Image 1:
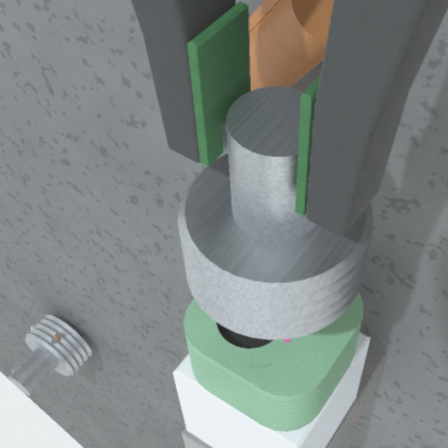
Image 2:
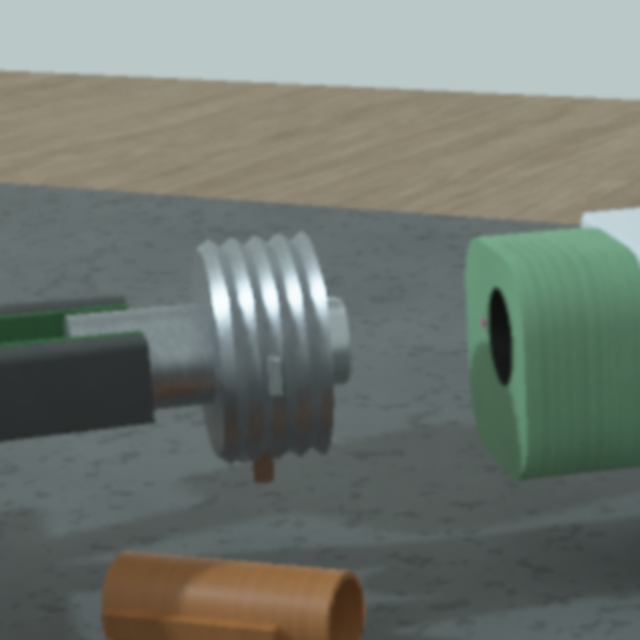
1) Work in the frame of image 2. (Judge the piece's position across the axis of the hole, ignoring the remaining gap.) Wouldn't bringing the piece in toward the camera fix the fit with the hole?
Yes
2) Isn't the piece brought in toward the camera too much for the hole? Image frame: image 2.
No
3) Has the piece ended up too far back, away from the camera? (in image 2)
Yes
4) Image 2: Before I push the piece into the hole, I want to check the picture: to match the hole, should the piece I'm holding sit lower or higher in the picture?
lower
